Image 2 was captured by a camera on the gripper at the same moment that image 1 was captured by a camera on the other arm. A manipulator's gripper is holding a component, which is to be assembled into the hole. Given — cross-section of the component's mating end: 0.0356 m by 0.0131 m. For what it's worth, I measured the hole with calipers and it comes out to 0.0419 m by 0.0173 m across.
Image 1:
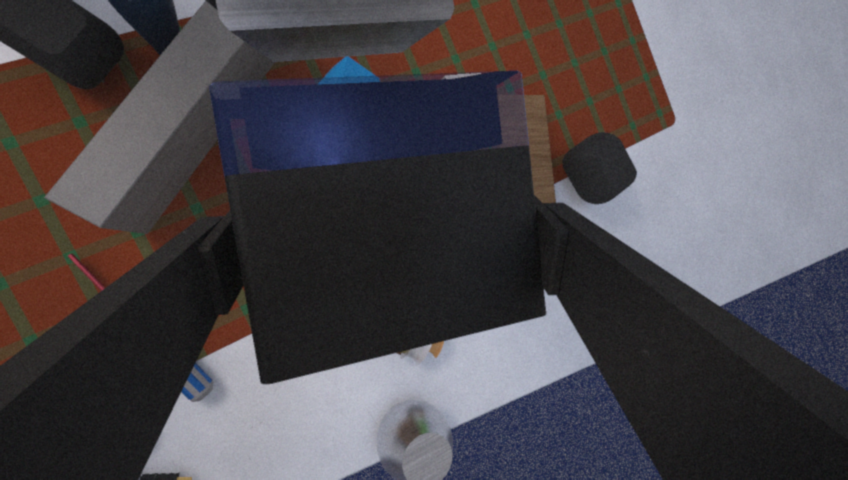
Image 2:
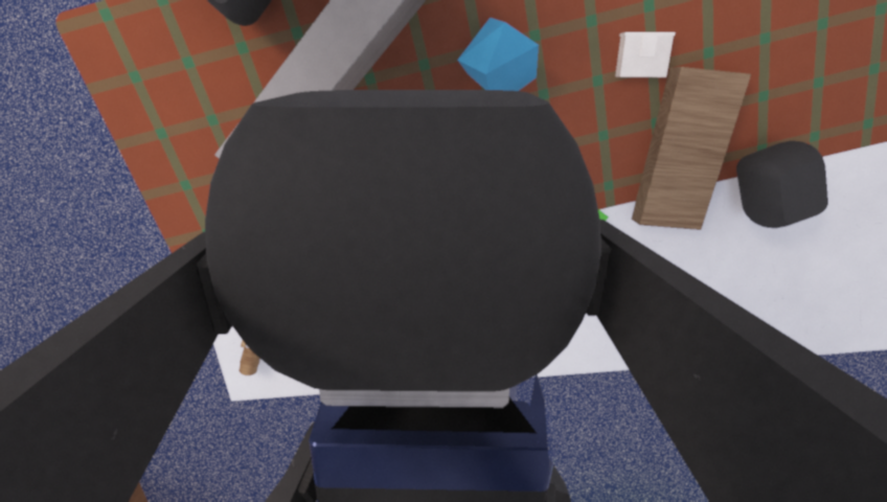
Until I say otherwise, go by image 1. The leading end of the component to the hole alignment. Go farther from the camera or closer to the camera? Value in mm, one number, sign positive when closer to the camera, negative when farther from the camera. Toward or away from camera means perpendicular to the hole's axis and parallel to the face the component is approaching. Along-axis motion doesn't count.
-4.6

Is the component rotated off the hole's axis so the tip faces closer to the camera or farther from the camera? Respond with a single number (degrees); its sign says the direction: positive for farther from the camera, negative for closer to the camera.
-2

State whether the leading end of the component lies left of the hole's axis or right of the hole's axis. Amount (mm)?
3.0 mm left

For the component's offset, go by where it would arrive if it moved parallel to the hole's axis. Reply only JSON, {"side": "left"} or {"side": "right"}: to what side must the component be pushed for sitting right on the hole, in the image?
{"side": "right"}

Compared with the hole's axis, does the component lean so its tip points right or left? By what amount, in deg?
3 degrees right

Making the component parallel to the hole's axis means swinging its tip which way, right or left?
left

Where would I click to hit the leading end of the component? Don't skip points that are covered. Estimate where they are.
(343, 42)

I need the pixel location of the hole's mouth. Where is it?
(369, 96)

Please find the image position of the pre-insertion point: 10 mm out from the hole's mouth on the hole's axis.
(361, 39)

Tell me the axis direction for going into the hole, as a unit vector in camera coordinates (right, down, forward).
[0.13, 0.99, 0.10]

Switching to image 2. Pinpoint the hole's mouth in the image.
(434, 398)

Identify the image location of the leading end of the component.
(416, 383)

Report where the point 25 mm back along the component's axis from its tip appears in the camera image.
(413, 274)

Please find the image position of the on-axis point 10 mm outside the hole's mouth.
(436, 363)

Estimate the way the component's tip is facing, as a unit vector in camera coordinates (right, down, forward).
[0.00, 0.92, 0.40]

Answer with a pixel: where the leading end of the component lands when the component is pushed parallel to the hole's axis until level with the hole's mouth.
(416, 412)

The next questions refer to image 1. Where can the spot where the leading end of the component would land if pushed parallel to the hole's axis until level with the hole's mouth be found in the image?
(350, 91)

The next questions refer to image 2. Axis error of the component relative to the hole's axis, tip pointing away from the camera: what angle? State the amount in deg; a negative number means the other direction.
-3

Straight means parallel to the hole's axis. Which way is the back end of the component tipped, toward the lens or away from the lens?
Away from the lens
